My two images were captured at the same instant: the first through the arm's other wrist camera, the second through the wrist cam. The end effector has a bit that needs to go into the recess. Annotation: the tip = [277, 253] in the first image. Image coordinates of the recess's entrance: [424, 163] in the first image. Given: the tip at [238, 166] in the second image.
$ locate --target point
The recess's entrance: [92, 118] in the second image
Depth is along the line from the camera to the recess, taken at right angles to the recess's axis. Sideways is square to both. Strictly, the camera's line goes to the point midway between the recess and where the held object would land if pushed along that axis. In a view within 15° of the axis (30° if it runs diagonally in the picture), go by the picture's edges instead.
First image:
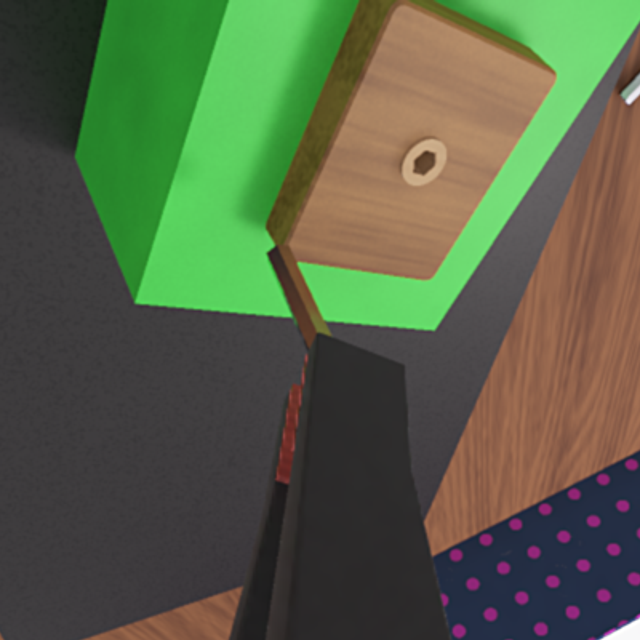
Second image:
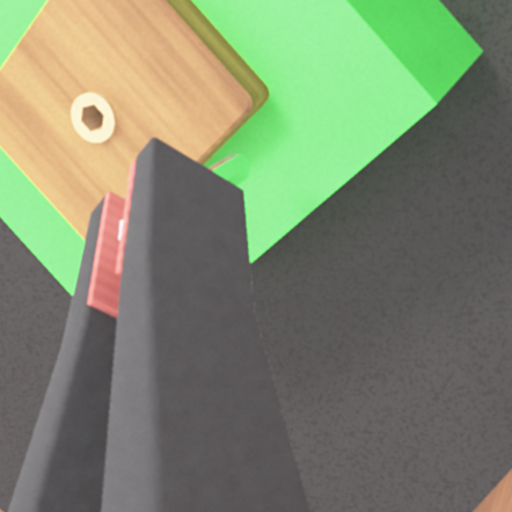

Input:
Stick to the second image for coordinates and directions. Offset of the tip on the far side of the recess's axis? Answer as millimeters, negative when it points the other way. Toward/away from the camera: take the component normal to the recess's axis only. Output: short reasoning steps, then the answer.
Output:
The second image: tip at [238, 166], recess at [92, 118]
The first image: tip at [277, 253], recess at [424, 163]
Let g be the gap along the axis, d the offset away from the second image's camera, and s the offset downward in the second image
s ≈ 23.9 mm
In the second image it looks -22.9 mm out along the axis: 0.58 g + 0.81 d - 0.09 s = -22.9
In the first image it looks -7.6 mm out along the axis: 0.71 g - 0.12 d - 0.7 s = -7.6
Solving: g = 7.6 mm, d = -31.1 mm
So: -31.1
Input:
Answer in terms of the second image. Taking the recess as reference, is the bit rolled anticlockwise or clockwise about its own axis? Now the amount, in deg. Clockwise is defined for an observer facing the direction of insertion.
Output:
anticlockwise, 3°
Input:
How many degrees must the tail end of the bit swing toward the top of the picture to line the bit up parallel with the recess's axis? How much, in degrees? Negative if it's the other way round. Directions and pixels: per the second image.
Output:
-2
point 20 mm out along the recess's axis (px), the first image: [468, 216]
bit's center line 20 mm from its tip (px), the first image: [310, 323]
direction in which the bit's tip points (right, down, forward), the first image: [-0.39, -0.83, 0.40]
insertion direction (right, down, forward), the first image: [-0.44, -0.77, 0.47]
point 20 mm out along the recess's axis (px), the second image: [41, 141]
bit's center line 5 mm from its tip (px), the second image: [230, 172]
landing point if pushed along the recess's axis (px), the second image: [252, 156]
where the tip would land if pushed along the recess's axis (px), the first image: [264, 230]
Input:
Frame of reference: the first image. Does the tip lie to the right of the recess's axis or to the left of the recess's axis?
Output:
left
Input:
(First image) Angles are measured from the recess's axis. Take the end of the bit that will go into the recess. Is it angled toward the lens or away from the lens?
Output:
Toward the lens
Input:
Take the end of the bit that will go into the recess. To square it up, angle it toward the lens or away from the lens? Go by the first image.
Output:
Away from the lens
